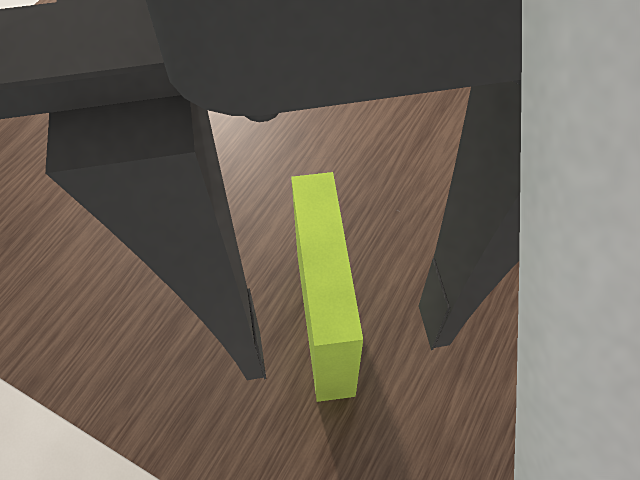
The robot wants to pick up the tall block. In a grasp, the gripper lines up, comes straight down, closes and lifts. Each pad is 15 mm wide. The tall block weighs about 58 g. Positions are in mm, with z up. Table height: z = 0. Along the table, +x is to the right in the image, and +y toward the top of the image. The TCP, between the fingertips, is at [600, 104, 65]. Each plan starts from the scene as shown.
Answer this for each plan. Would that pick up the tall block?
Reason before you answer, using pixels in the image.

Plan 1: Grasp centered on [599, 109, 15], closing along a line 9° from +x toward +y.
Open fingertips: [273, 389] and [404, 369]
Their height above the table: 15 mm
Way in: clear.
The fingers overlap it by 46 mm from their tips.
Width at the pads: 15 mm
Once gripped, the pads press on it head-on.
Weight: about 58 g
Center of mass: [324, 290], 31 mm horizontally from the middle of where it's gripped
The pads can hold that.
Answer: Yes

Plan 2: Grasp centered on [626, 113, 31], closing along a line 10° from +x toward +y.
Open fingertips: [343, 364] and [479, 341]
Their height above the table: 31 mm
Way in: a finger hits the tall block at [339, 312].
Answer: No

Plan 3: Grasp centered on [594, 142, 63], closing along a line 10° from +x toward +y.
Open fingertips: [252, 252] and [398, 229]
Their height above the table: 63 mm
Way in: clear.
Between the pads: nothing. They close 3 mm short of it.
Answer: No
